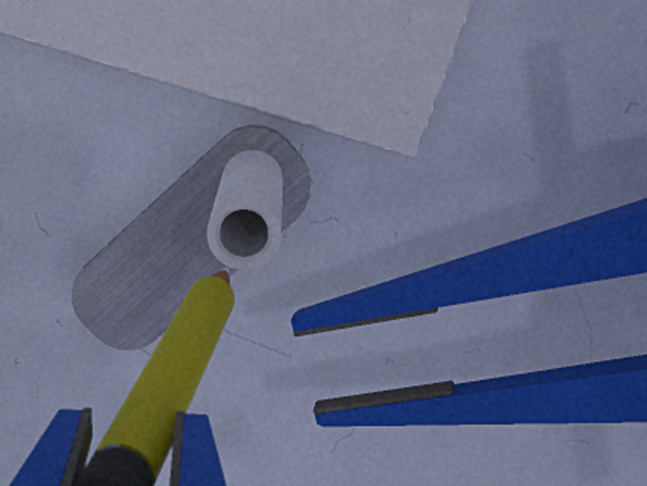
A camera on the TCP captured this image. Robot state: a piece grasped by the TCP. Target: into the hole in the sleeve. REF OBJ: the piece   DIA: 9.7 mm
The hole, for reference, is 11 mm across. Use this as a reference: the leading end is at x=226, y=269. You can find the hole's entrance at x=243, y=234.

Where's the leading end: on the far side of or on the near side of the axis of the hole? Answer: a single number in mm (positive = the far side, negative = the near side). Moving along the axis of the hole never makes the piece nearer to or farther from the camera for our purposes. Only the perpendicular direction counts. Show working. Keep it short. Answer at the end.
Leading end at x=226, y=269, hole at x=243, y=234
Gap along the axis ≈ 0.2 mm
Pushed straight in, it lands at x=226, y=269
Its miss has a component of 37.1 px to the far side
Scale that way ≈ 4.28 px/mm
Offset = 37.1 / 4.28 = 8.7 mm
Answer: 8.7
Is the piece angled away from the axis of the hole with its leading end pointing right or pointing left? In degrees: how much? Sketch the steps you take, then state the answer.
Leading end at x=226, y=269
50 mm back along its center line: x=183, y=354
If it were straight, that would be at x=209, y=356
The difference has a component of 26.7 px left
At about 5.54 px/mm, that's 26.7 / 5.54 = 4.8 mm
Its back end leans asin(4.8 / 50) = 6° that way, so its leading end points right
Answer: 6 deg right
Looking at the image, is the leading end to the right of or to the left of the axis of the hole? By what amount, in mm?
2.4 mm left
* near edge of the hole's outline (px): x=248, y=210
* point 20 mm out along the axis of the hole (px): x=239, y=261
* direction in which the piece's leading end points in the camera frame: [0.18, -0.41, 0.89]
